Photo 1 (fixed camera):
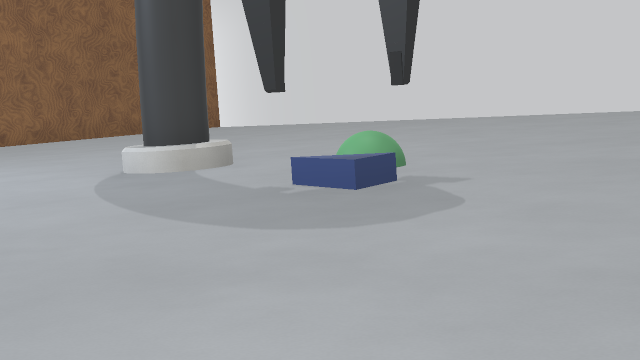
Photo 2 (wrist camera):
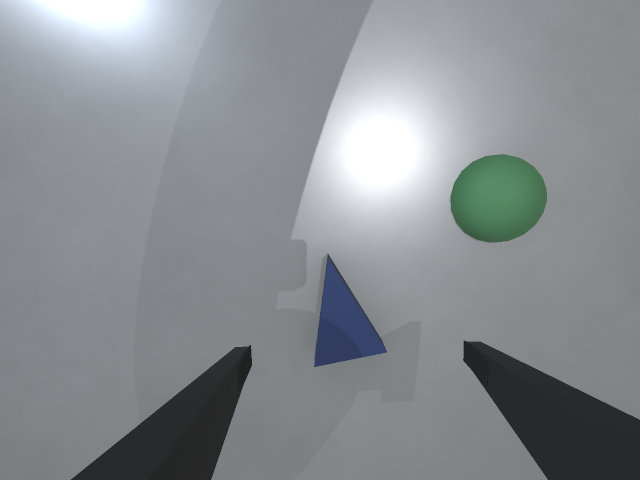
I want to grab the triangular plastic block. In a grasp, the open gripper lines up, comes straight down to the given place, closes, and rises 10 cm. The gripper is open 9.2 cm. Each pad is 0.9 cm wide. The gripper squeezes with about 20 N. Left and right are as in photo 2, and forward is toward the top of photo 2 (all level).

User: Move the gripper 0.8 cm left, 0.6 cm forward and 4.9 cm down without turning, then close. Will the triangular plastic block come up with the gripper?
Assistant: Yes
